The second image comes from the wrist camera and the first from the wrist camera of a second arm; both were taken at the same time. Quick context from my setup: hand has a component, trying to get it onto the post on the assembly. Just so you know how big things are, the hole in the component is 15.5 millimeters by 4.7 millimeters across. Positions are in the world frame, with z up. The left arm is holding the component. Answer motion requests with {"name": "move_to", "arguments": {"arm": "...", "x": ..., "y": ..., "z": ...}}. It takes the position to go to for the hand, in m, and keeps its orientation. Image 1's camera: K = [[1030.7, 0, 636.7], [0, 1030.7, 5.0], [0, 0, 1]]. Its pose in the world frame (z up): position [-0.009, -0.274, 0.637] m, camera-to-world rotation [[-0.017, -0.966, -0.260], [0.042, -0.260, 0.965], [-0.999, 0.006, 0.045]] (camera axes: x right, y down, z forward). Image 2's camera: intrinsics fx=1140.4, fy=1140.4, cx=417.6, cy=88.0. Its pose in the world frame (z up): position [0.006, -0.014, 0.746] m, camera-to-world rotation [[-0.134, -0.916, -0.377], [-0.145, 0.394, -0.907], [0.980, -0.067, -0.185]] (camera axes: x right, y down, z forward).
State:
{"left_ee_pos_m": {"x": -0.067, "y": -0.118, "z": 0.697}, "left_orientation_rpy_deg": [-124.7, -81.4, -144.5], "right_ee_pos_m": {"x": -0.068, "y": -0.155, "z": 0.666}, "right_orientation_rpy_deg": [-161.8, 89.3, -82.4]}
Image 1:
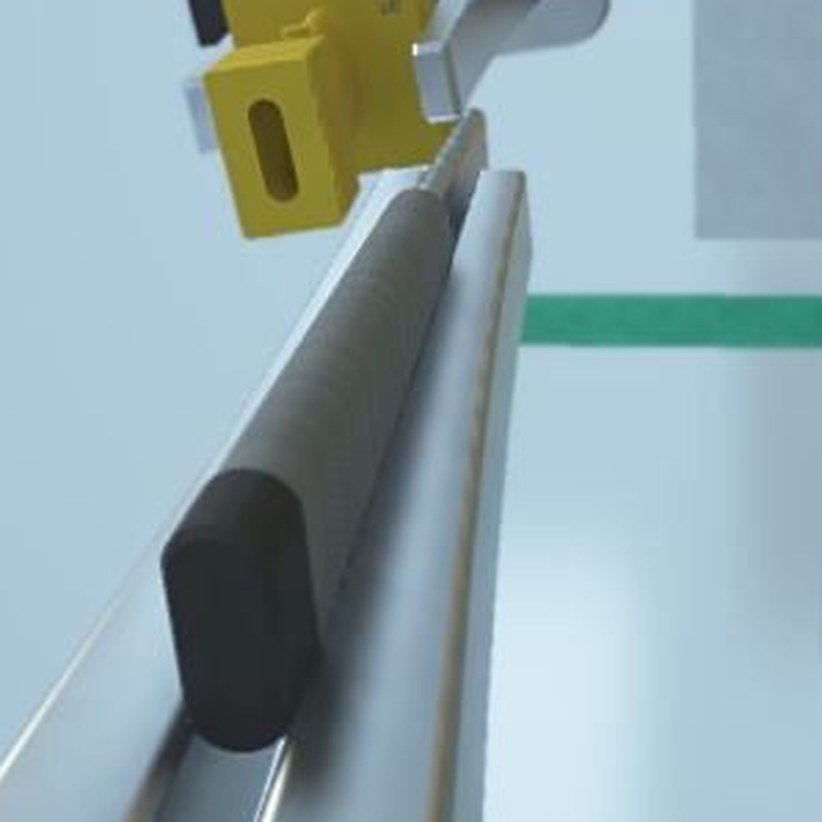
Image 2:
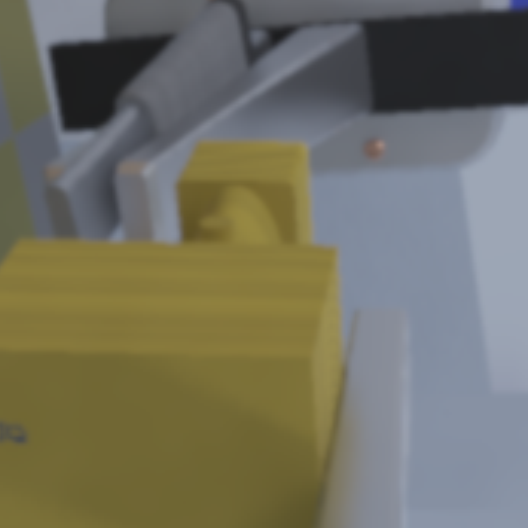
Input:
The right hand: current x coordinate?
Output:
-0.068 m
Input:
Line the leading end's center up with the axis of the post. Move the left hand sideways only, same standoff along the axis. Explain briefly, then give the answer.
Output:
Now at {"x": -0.067, "y": -0.118, "z": 0.697}
Move by {"x": 0.000, "y": 0.000, "z": -0.029}
x: -0.067 + 0.000 = -0.067
y: -0.118 + 0.000 = -0.118
z: 0.697 - 0.029 = 0.668
Answer: {"name": "move_to", "arguments": {"arm": "left", "x": -0.067, "y": -0.118, "z": 0.668}}
